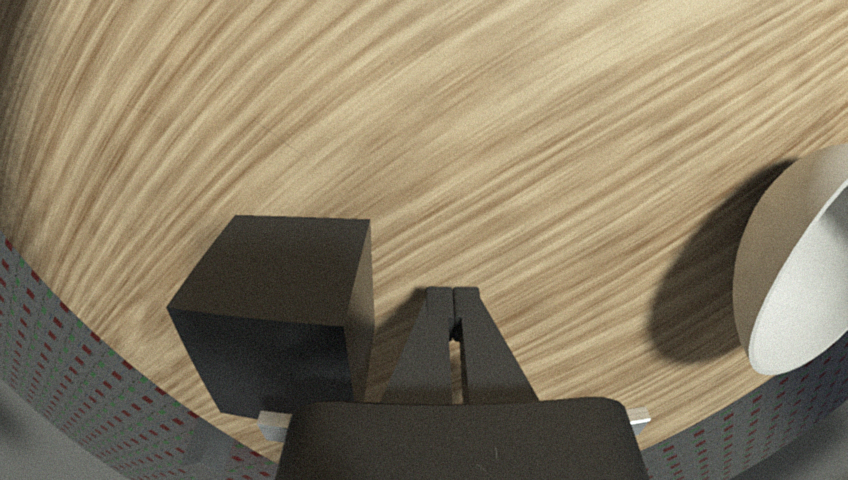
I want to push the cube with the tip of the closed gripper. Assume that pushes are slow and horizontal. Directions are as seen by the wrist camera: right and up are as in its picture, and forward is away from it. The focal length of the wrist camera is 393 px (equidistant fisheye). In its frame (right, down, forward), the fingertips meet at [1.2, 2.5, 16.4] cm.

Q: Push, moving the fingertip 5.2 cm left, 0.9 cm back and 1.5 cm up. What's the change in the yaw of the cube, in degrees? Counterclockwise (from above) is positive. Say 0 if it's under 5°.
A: 13
